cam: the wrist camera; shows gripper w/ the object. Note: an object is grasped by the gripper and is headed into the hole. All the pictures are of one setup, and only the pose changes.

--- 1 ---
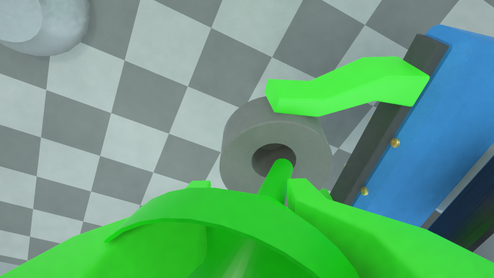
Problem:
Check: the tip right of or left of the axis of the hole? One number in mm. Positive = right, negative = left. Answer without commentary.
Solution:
4
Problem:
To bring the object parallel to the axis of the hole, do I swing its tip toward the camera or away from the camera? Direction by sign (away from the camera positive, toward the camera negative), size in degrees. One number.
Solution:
-15
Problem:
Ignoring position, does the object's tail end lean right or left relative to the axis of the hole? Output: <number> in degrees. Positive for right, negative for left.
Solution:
-15

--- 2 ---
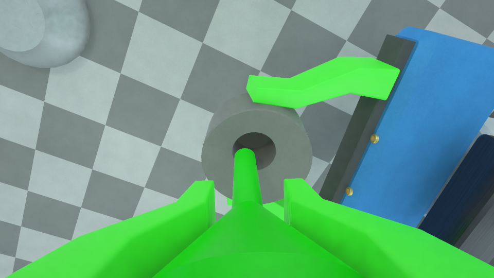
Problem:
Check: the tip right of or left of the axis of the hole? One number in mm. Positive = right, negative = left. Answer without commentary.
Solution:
-4
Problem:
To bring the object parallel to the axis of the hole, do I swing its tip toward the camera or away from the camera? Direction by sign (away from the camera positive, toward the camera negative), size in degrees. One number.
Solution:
7
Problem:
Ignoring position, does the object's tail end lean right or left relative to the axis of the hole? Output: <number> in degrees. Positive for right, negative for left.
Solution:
2

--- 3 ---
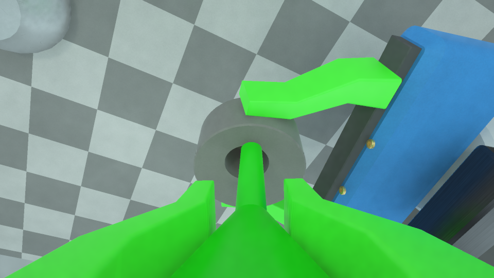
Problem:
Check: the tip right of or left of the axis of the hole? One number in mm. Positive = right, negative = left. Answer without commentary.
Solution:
2
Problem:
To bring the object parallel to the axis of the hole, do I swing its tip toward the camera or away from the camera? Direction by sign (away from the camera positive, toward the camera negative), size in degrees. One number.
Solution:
6
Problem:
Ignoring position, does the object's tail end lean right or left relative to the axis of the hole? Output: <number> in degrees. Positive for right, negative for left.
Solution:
-1

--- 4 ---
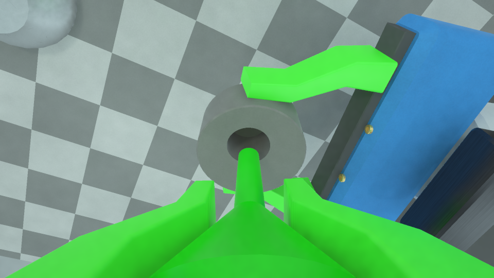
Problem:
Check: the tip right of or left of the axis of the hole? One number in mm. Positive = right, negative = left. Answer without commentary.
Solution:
0
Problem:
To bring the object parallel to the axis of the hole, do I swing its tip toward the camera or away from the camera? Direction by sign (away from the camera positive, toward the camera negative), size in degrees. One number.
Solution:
0
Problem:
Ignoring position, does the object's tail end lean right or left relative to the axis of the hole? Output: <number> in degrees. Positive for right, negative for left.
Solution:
0

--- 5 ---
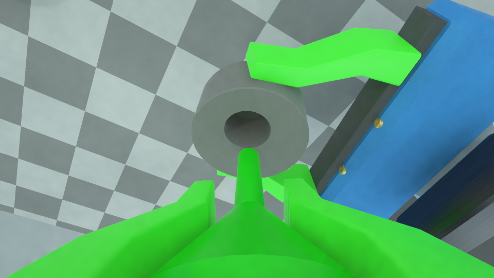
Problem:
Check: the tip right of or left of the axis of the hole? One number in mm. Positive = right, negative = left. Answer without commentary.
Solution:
1
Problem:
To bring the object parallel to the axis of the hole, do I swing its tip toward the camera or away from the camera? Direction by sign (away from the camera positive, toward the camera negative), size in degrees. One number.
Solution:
-6
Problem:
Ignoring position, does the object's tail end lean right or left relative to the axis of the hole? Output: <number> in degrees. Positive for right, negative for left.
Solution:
3
